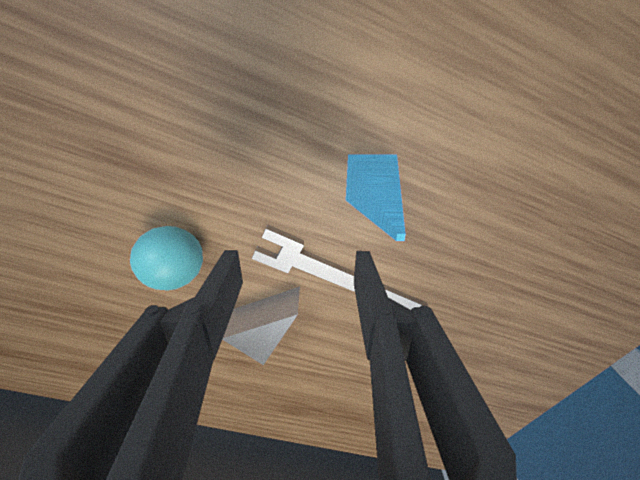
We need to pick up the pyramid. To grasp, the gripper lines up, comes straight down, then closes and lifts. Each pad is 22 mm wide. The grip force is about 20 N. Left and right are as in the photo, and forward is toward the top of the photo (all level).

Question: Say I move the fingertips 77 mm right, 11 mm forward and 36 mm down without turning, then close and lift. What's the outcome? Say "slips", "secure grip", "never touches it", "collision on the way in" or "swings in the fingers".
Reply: secure grip

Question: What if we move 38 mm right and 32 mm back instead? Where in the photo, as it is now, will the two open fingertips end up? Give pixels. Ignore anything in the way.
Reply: (312, 310) and (414, 310)

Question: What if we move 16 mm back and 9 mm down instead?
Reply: (248, 280) and (351, 281)

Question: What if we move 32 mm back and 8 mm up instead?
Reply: (245, 321) and (352, 321)

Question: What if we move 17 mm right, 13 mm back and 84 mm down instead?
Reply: (288, 219) and (362, 219)

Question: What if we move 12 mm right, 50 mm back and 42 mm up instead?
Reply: (259, 398) and (382, 398)

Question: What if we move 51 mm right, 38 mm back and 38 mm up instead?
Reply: (338, 375) and (462, 375)

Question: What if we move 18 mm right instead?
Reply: (274, 267) and (388, 267)

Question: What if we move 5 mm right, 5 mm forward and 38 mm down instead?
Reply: (261, 226) and (355, 226)
